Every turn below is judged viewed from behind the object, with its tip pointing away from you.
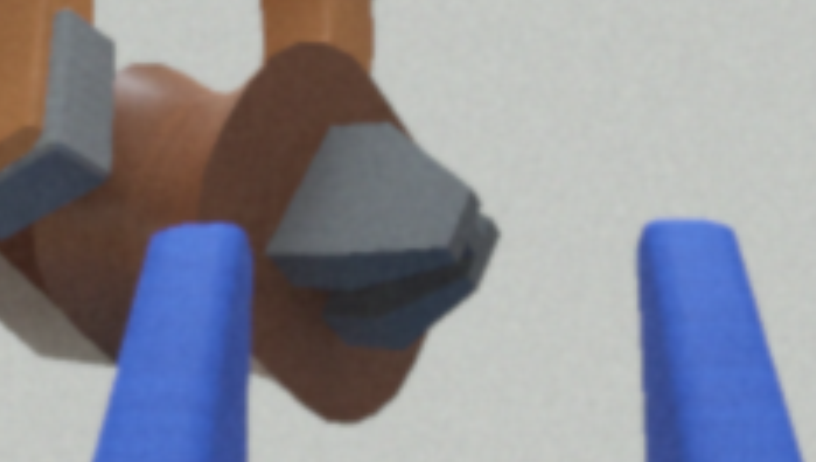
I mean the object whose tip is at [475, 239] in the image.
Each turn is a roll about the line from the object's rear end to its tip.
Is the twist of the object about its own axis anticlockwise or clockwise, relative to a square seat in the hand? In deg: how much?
14° anticlockwise

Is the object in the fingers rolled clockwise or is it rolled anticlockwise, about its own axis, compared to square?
anticlockwise
